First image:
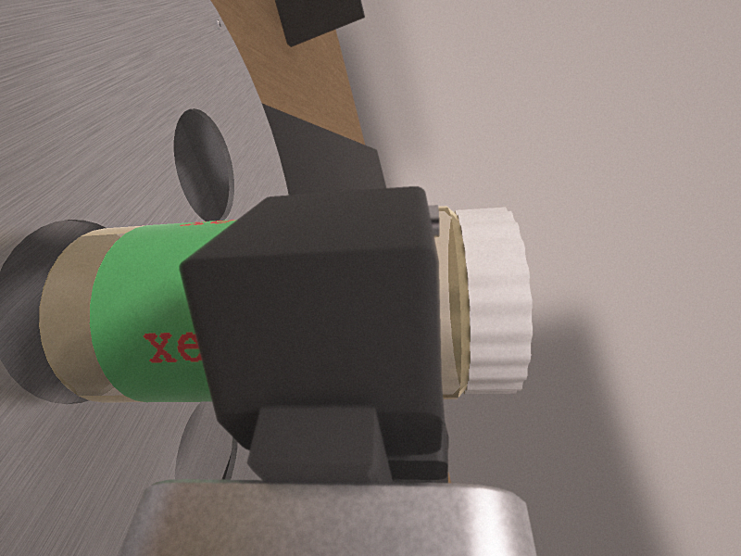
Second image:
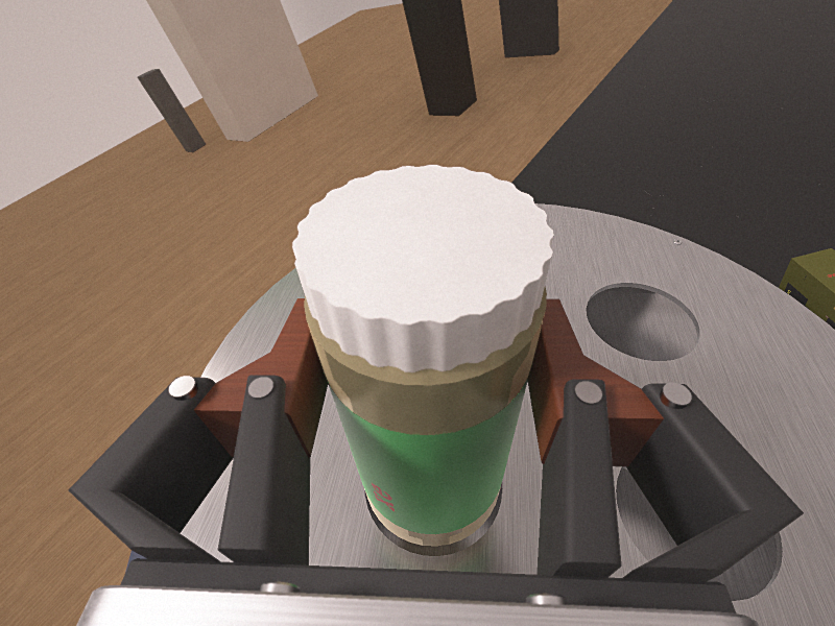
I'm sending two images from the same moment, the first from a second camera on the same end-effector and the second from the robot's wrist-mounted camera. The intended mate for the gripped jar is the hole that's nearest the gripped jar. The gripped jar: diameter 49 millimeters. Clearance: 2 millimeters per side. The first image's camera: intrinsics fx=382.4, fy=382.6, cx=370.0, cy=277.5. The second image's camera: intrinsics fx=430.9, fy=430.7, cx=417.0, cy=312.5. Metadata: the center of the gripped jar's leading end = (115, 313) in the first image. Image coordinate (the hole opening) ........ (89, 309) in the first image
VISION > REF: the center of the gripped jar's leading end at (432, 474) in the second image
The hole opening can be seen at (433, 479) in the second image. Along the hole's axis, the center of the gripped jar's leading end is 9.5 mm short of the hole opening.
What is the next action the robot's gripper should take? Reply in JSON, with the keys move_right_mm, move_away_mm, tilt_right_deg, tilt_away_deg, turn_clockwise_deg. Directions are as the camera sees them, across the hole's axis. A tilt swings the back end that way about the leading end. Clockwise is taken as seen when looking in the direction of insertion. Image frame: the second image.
{"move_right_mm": 0.2, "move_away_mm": 1.9, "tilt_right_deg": 0, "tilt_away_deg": 0, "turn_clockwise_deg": 0}
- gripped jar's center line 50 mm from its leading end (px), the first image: (281, 307)
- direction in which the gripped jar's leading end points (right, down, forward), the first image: [-0.99, 0.05, 0.11]
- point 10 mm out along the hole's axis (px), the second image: (432, 468)
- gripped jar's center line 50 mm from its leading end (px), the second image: (429, 401)
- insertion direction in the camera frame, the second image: [0.05, 0.68, 0.73]
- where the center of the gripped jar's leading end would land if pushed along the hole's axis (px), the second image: (432, 484)
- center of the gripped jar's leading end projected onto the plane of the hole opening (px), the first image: (85, 314)
